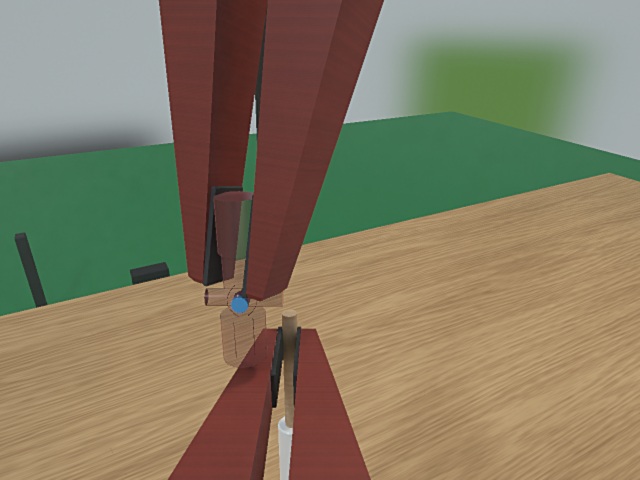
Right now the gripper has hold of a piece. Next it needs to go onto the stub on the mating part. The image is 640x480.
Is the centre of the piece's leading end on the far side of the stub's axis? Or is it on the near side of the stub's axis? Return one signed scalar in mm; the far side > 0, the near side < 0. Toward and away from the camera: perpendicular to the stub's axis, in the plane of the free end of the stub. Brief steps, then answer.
Leading end at (245, 355), stub at (289, 313)
Gap along the axis ≈ 0.2 mm
Pushed straight on, it lands at (245, 356)
Its miss has a component of 39.8 px to the near side
Scale that way ≈ 1.41 px/mm
Offset = 39.8 / 1.41 = 28.2 mm
=> -28.2
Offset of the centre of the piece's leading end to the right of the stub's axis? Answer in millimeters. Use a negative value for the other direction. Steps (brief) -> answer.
Leading end at (245, 355), stub at (289, 313)
Gap along the axis ≈ 0.2 mm
Pushed straight on, it lands at (245, 356)
Its miss has a component of 45.2 px left
Scale that way ≈ 2.76 px/mm
Offset = 45.2 / 2.76 = 16.4 mm
=> -16.4
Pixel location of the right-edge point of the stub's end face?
(297, 312)
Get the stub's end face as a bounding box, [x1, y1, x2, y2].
[281, 309, 297, 316]
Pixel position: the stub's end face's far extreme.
(288, 309)
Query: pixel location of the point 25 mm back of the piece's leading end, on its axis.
(241, 287)
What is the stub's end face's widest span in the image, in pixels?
15 px
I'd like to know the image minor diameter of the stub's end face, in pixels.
7 px
